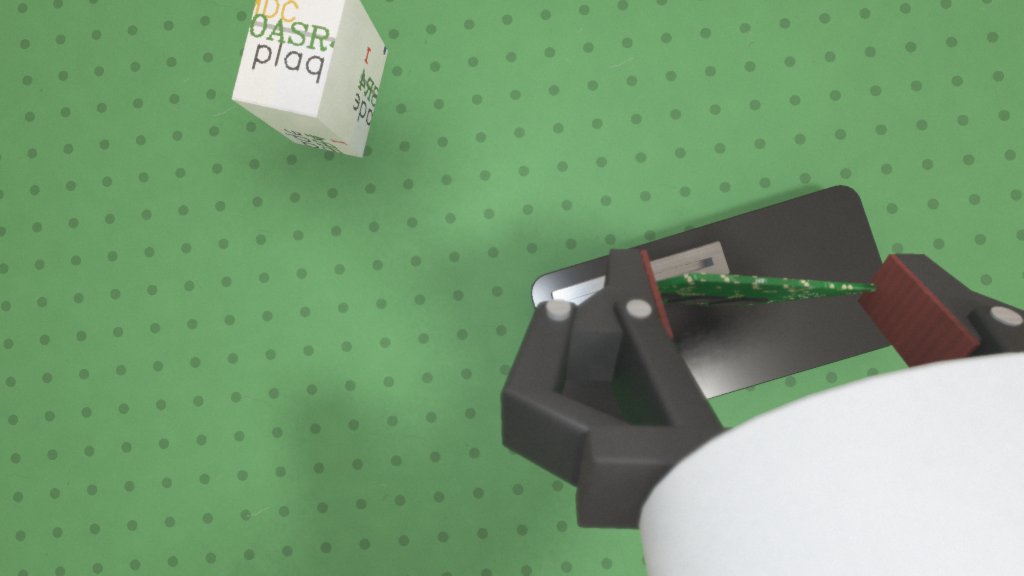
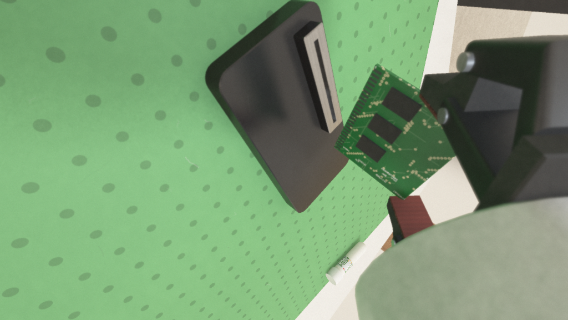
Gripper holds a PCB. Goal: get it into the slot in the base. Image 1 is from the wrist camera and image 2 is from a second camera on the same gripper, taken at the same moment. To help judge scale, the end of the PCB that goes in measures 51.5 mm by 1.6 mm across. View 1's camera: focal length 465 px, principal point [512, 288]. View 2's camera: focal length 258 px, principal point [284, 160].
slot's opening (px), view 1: [640, 282]
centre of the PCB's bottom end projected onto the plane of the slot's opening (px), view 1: [651, 301]
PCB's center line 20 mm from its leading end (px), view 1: [715, 294]
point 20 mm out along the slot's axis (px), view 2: [359, 98]
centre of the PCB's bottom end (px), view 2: [351, 112]
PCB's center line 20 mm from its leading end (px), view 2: [387, 137]
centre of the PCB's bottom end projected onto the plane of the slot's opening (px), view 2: [318, 98]
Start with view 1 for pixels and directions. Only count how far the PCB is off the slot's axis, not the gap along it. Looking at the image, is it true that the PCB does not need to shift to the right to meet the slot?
Yes
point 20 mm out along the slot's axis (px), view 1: [656, 279]
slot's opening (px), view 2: [327, 87]
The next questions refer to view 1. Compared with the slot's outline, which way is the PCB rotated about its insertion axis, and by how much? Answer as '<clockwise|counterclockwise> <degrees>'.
clockwise 18
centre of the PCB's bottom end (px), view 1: [668, 301]
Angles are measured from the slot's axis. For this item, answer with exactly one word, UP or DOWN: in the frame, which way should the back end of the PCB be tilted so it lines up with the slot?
DOWN
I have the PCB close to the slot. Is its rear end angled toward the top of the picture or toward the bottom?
Top
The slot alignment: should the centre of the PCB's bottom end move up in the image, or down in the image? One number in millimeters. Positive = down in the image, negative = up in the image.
-6.7
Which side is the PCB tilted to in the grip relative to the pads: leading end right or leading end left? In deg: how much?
left, 19°
